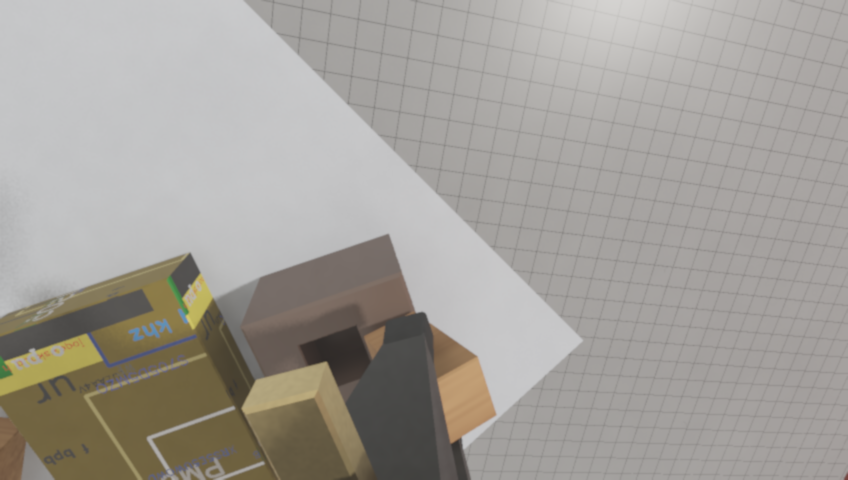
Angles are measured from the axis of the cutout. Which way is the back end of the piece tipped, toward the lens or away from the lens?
Toward the lens
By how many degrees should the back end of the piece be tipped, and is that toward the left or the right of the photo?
15°, toward the left.
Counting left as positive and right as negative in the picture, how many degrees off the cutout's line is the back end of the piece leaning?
-15°
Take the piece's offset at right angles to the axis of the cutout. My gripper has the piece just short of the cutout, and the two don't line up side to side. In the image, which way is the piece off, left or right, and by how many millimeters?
Right, 19.9 mm
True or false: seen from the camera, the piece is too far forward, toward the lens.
True
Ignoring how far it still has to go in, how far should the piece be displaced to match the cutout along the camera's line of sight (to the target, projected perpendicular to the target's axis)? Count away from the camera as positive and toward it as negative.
+4.6 mm
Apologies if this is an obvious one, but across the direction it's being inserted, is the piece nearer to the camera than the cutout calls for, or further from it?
nearer
